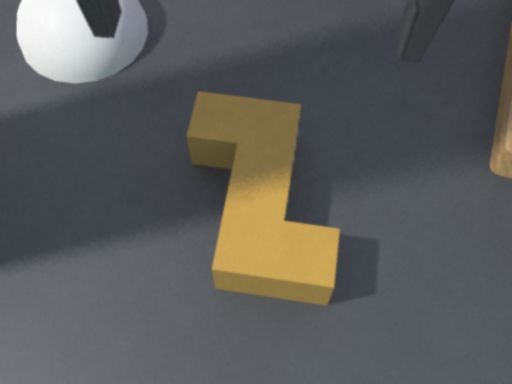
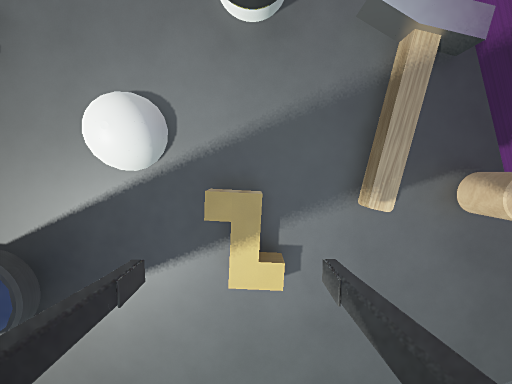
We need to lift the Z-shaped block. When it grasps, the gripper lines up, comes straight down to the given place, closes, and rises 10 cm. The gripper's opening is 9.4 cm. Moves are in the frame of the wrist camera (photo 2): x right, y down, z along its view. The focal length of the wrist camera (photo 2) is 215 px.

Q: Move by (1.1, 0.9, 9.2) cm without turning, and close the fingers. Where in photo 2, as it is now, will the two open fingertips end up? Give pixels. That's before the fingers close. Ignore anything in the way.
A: (206, 244) and (304, 244)

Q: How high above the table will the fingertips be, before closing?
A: 1.4 cm

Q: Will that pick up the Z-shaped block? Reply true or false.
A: true

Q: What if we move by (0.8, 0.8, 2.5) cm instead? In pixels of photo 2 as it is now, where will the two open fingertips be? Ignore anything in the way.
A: (177, 268) and (322, 267)

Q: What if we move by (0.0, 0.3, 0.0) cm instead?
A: (145, 275) and (322, 274)

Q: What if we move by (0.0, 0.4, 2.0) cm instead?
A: (161, 265) and (312, 264)

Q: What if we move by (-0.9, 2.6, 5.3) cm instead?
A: (168, 279) and (289, 278)
